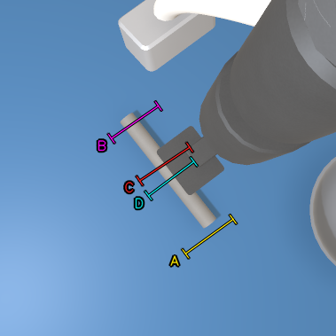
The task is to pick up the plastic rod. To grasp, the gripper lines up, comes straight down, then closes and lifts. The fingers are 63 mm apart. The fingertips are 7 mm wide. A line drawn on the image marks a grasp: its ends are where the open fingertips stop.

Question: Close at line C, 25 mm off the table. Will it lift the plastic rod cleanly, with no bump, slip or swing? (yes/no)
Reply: no
